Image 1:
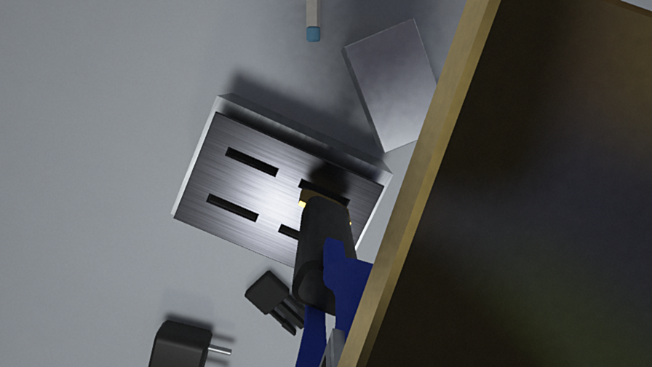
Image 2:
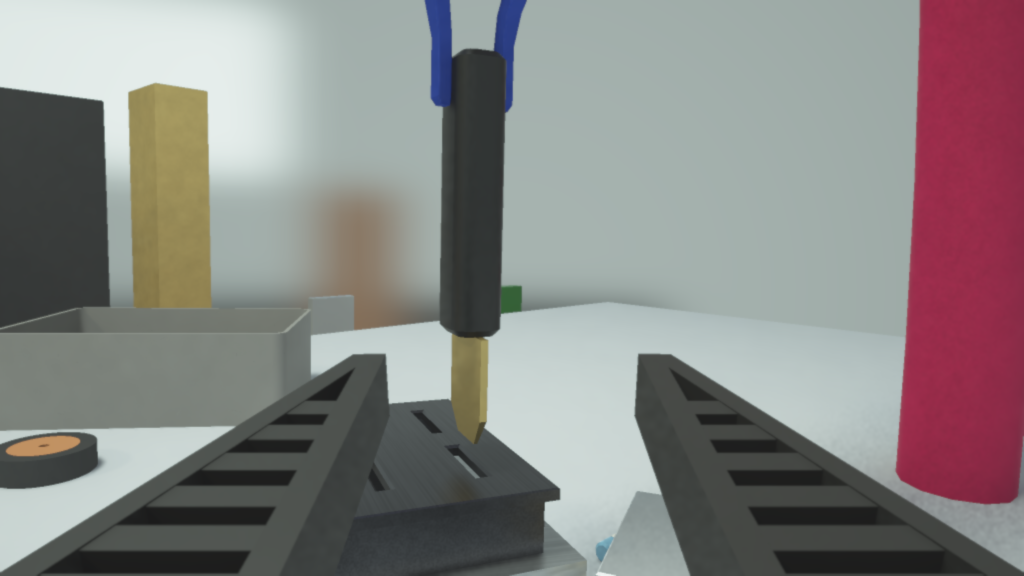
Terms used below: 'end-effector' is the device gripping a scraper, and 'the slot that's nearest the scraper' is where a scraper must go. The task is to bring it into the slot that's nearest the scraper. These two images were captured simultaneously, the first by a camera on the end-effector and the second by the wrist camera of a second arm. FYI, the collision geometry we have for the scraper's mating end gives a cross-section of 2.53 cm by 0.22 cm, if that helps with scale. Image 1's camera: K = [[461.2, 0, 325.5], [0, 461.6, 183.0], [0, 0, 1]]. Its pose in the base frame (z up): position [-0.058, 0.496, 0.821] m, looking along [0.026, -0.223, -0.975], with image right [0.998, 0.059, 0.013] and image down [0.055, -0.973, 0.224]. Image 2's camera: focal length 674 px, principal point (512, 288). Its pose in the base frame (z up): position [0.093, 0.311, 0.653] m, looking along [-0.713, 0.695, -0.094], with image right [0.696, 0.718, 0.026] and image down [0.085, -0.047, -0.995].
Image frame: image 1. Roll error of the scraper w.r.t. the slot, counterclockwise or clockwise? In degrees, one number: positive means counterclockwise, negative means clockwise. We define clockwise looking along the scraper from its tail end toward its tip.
0
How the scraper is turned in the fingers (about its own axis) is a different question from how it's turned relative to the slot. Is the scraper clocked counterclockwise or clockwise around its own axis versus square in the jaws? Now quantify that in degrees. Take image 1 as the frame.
7° clockwise
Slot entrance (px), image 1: (324, 193)
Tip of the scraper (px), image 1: (324, 196)
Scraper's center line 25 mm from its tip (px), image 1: (324, 210)
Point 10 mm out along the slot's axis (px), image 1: (324, 198)
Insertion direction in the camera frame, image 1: [-0.01, -0.22, 0.97]
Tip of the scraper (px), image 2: (467, 436)
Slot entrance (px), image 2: (467, 460)
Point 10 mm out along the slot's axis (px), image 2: (467, 426)
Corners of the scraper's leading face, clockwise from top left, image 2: (458, 430), (461, 429), (477, 443), (473, 444)
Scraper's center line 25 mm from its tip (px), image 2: (468, 351)
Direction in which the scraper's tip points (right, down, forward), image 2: [-0.02, 1.00, 0.09]
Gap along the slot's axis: 7.0 mm
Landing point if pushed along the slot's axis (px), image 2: (466, 460)
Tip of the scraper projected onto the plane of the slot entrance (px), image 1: (324, 193)
